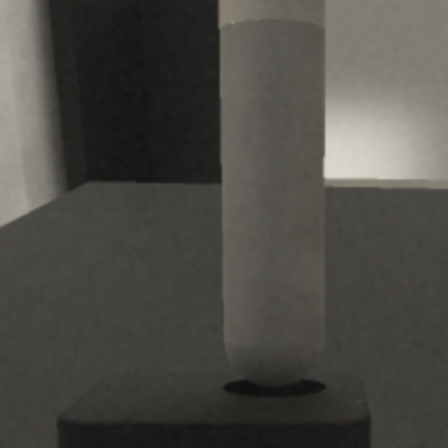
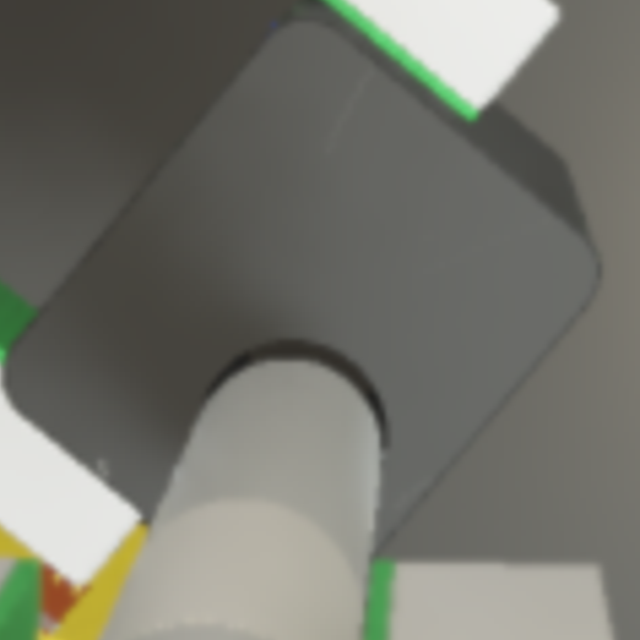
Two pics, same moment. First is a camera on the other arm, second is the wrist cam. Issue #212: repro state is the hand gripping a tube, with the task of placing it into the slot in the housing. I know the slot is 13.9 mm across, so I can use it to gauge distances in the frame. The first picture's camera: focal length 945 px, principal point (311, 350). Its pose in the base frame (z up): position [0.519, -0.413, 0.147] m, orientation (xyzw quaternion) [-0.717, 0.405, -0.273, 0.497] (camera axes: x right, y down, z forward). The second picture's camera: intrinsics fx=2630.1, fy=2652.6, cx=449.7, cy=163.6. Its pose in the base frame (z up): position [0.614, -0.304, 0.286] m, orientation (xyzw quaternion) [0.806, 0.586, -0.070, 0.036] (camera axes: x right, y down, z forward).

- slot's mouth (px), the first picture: (274, 386)
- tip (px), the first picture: (274, 385)
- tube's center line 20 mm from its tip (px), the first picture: (273, 235)
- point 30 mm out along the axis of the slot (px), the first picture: (273, 158)
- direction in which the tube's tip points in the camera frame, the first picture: [0.00, 0.99, 0.15]
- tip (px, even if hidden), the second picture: (292, 434)
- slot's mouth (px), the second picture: (292, 433)
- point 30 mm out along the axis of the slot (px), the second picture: (262, 542)
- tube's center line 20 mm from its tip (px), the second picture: (273, 502)
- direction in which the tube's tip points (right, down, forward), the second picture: [0.00, -0.12, 0.99]
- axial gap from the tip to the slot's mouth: 0 mm
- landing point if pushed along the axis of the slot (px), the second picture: (292, 433)
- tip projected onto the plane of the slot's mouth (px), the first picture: (274, 386)
